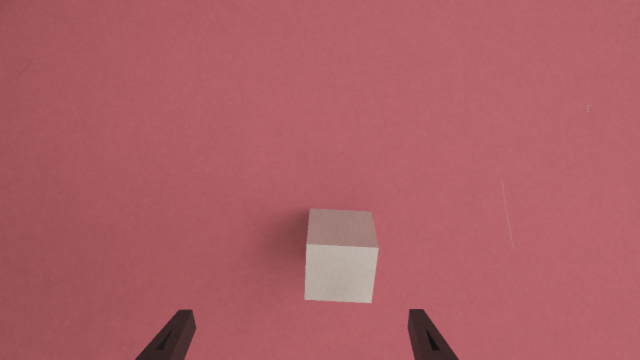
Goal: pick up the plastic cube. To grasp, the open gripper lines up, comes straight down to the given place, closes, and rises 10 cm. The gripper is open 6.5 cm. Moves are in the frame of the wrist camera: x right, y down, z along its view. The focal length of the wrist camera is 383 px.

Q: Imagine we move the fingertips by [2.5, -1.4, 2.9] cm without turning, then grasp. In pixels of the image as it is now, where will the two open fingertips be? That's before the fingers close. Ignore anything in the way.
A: [285, 256] and [457, 254]

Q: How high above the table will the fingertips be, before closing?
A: 1.2 cm

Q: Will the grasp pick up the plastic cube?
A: Yes

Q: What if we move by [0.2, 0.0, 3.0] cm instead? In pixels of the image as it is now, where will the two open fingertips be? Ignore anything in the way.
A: [225, 290] and [395, 289]
